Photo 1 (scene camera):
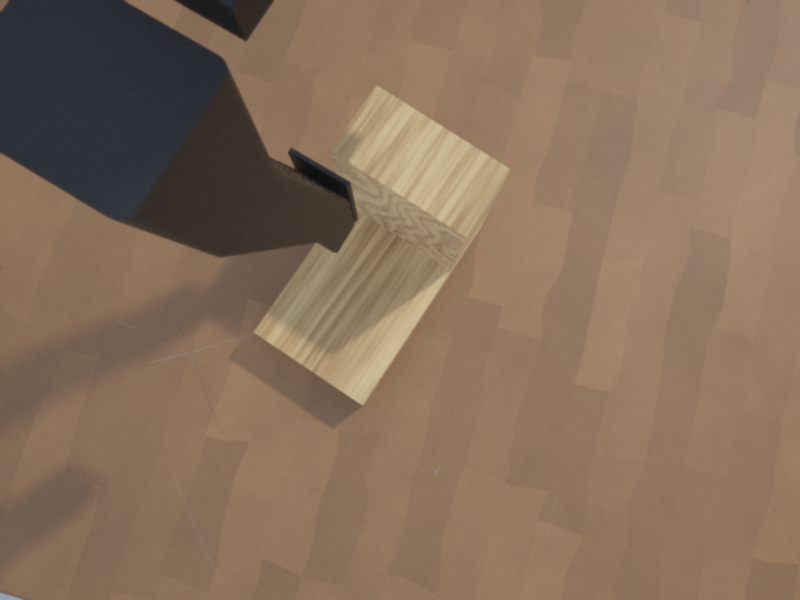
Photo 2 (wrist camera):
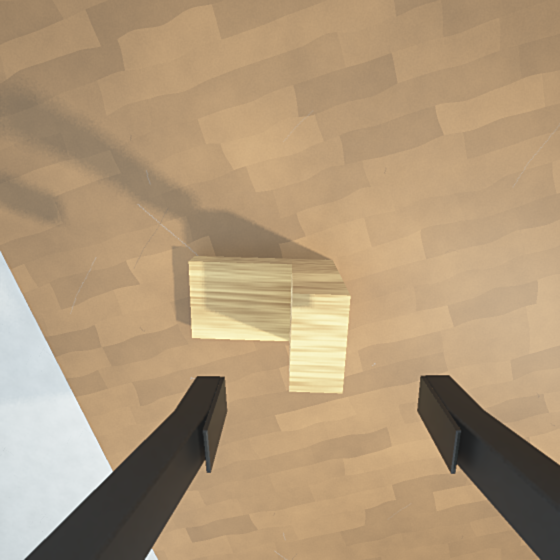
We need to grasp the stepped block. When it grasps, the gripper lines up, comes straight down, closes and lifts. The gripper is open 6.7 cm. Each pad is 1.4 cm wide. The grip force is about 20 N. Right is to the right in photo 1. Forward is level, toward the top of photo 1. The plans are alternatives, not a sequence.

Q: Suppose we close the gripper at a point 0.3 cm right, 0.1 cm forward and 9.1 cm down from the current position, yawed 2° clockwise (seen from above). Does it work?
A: Yes.

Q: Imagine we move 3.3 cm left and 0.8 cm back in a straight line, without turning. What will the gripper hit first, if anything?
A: Nothing

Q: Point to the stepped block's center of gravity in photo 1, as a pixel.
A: (394, 233)

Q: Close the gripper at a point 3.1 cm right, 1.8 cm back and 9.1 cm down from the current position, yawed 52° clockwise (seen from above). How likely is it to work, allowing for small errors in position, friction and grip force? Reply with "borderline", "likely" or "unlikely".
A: unlikely

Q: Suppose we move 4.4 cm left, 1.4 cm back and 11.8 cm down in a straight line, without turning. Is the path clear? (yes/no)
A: no

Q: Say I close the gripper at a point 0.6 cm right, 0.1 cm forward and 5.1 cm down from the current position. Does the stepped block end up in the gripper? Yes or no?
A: Yes

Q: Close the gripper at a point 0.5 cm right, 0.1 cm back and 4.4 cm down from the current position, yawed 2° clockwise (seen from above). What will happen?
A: The fingers miss it, and close on air.

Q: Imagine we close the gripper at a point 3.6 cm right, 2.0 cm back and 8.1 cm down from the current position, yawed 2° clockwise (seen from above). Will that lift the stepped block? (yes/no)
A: no
